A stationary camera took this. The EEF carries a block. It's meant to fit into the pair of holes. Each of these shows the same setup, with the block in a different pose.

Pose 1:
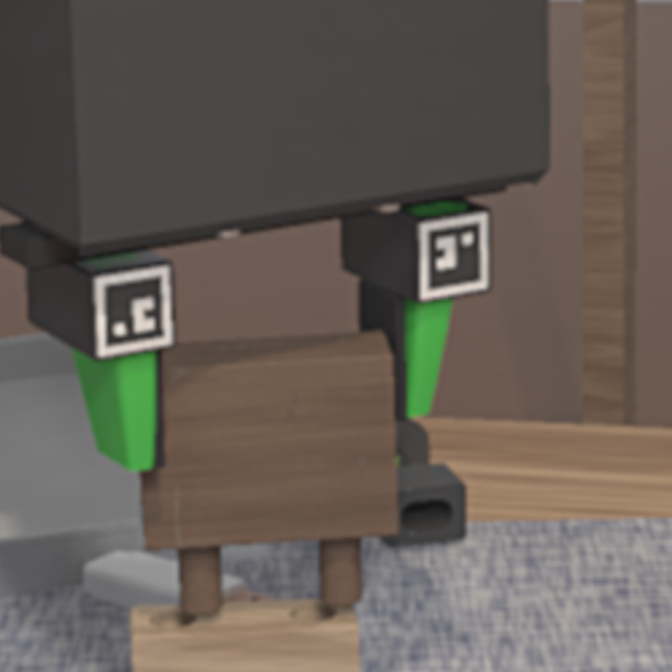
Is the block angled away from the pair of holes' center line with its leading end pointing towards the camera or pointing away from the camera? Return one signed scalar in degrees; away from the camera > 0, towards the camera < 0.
0

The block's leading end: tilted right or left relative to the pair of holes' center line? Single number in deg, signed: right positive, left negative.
1

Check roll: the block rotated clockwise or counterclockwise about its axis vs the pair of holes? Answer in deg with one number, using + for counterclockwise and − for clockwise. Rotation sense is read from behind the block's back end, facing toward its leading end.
1

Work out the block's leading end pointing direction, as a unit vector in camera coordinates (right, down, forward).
[0.05, 0.96, 0.28]

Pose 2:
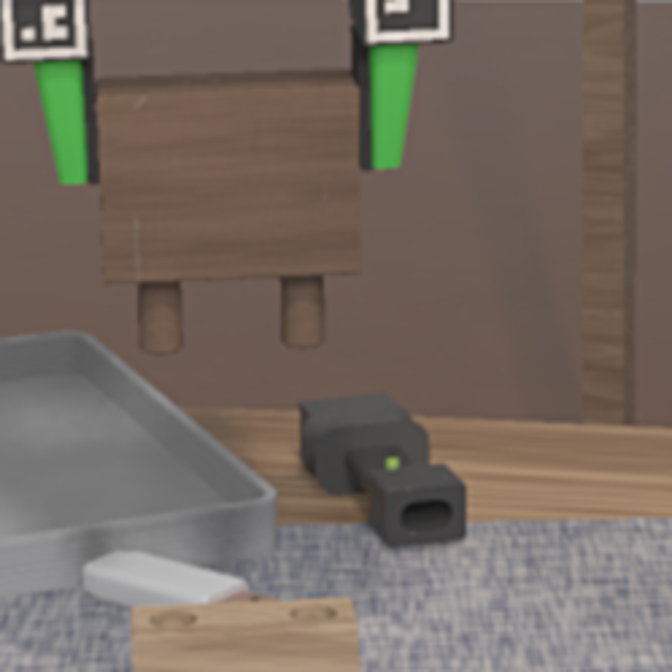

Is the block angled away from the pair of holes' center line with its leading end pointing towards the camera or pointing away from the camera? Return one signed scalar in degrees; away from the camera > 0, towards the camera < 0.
0

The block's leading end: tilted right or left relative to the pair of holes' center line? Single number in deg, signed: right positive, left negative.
0

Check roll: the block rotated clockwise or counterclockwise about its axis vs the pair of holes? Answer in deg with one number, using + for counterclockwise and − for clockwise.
0

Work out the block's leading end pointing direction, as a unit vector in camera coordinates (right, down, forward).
[0.03, 0.96, 0.28]

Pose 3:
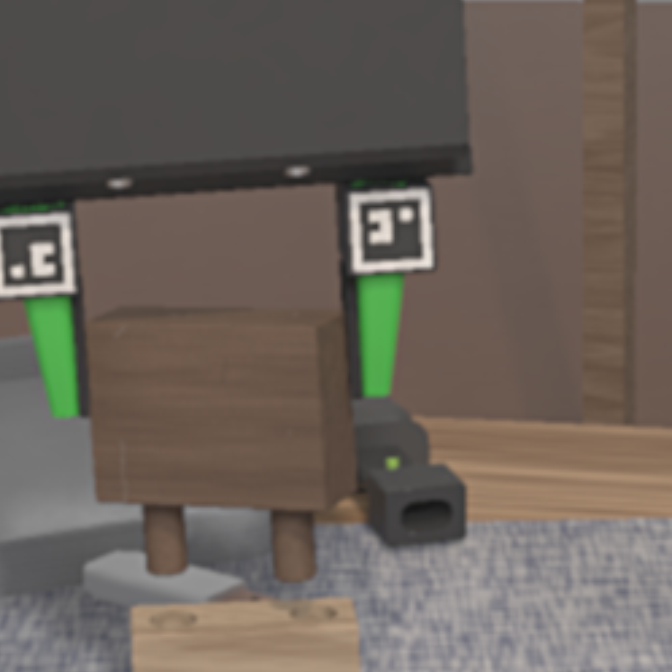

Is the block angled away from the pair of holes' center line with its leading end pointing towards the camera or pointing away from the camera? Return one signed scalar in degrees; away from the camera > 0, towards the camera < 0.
-6

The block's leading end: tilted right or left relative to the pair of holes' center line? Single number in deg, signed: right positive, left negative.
2

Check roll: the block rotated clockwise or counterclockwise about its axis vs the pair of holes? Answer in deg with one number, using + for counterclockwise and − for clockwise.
-25

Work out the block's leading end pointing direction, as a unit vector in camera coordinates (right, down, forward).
[0.07, 0.98, 0.19]

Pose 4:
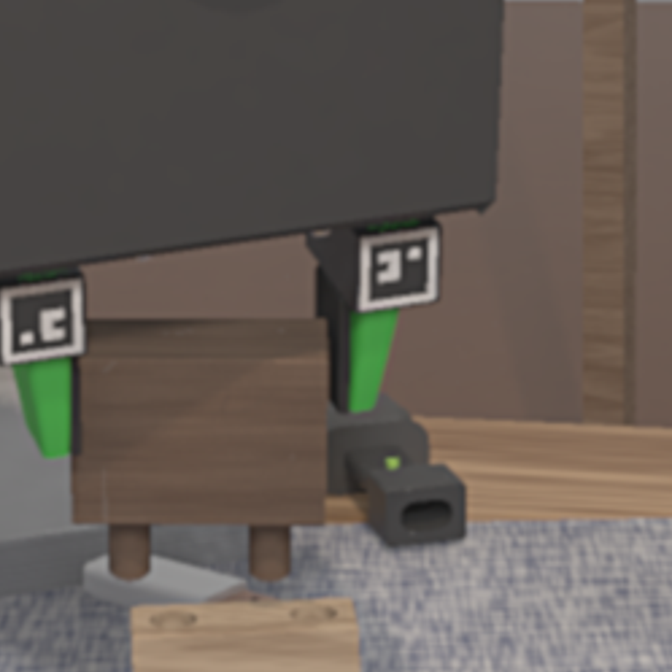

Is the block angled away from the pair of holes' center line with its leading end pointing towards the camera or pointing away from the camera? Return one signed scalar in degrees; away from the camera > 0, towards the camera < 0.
12

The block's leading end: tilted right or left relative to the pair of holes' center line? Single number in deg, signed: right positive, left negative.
-2

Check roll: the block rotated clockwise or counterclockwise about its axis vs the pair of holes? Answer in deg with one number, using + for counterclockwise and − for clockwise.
-4

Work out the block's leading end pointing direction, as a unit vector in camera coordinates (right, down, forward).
[0.01, 0.88, 0.47]

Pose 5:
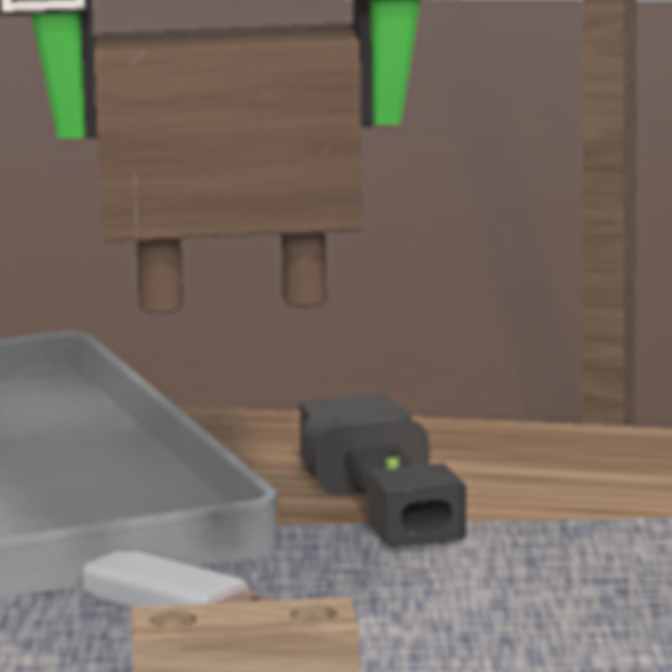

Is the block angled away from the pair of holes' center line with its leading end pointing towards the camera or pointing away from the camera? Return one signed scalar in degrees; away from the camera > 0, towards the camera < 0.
0

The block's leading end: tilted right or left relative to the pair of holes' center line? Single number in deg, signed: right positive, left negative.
0

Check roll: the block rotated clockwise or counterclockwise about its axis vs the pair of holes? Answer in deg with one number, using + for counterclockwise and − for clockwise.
0

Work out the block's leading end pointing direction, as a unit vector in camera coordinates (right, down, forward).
[0.04, 0.96, 0.28]
